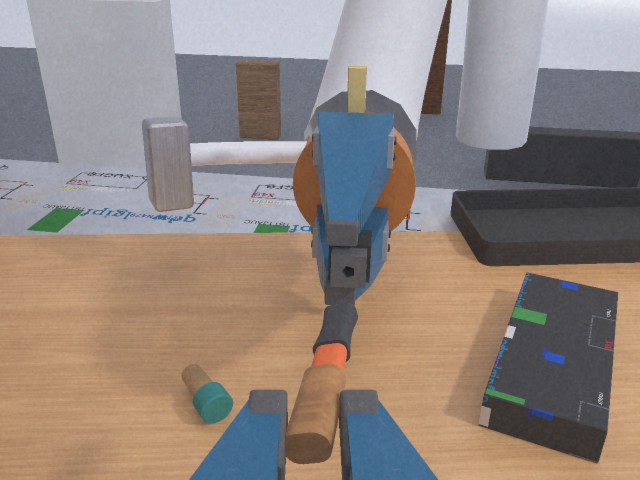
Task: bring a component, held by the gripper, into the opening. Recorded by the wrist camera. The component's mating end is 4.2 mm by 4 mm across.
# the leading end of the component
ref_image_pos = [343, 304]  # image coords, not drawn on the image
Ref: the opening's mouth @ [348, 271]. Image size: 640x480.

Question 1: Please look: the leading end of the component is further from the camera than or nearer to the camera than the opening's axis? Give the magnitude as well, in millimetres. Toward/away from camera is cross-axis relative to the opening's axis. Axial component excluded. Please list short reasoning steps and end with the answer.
Tip at [343, 304], opening at [348, 271]
Gap along the axis ≈ 27.7 mm
Pushed straight in, it lands at [348, 269]
Its miss has a component of 2.5 px nearer to the camera
Scale that way ≈ 2.43 px/mm
Offset = 2.5 / 2.43 = 1.0 mm
Final answer: nearer, 1.0 mm

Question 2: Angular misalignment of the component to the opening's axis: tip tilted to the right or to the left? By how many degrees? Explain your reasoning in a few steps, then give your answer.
Tip at [343, 304]
50 mm back along its center line: [320, 395]
If it were straight, that would be at [331, 396]
The difference has a component of 11.2 px to the left
At about 3.92 px/mm, that's 11.2 / 3.92 = 2.9 mm
Its back end leans asin(2.9 / 50) = 3° that way, so its tip points to the right
Final answer: right, 3°

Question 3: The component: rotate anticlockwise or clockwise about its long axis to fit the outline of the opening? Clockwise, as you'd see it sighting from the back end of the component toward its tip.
clockwise

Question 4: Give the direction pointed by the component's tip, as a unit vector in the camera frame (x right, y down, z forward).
[0.15, -0.37, 0.92]

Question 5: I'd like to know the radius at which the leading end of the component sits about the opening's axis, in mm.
1.0 mm
